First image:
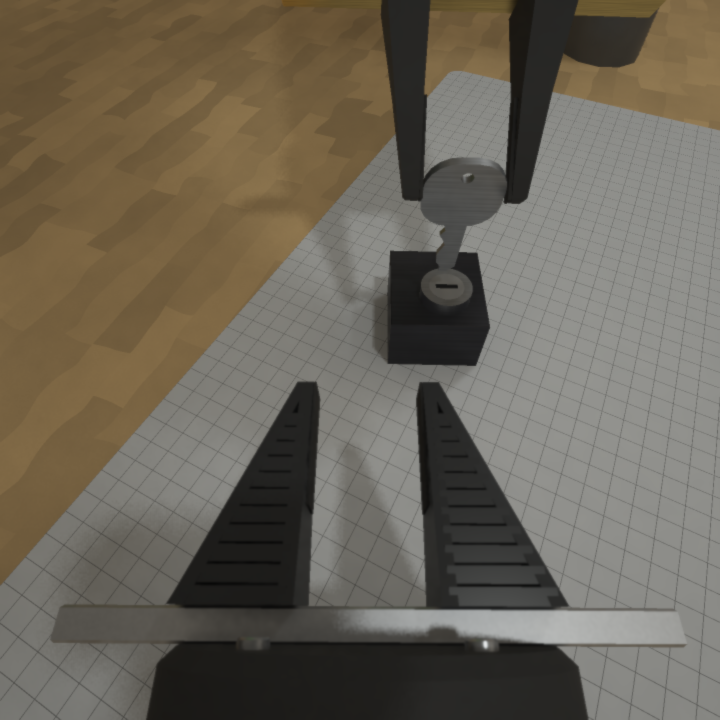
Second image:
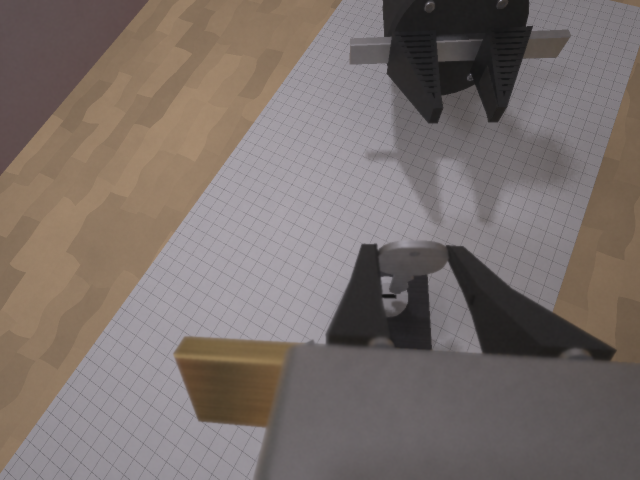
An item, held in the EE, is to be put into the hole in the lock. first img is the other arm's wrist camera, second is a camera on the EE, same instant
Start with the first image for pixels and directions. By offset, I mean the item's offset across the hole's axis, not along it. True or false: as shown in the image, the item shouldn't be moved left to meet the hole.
True

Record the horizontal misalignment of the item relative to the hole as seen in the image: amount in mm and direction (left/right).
3 mm left

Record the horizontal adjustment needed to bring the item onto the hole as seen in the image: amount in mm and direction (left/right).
3 mm right

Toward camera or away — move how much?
1 mm away from the camera.

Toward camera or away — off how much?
1 mm toward the camera.

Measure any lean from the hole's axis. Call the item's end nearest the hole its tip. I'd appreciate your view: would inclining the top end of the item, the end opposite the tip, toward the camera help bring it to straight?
No

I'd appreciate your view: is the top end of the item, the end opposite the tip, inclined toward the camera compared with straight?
Yes

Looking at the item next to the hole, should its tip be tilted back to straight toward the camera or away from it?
Its tip should be tilted back toward the camera.

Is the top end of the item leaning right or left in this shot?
Right.

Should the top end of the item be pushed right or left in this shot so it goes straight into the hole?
Left.
